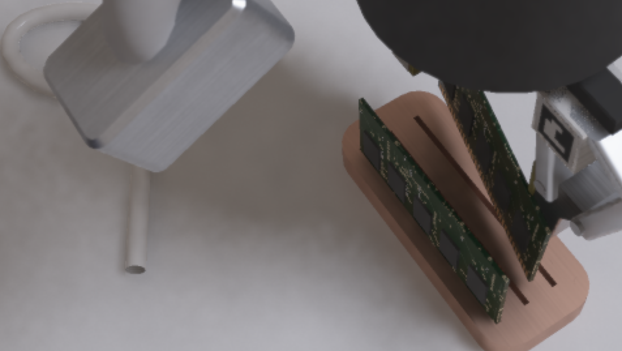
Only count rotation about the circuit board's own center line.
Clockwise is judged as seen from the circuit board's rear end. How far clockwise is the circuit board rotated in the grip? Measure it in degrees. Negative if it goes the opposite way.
14
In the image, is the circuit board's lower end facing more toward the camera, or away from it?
Away
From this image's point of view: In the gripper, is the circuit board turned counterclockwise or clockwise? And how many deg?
14° clockwise
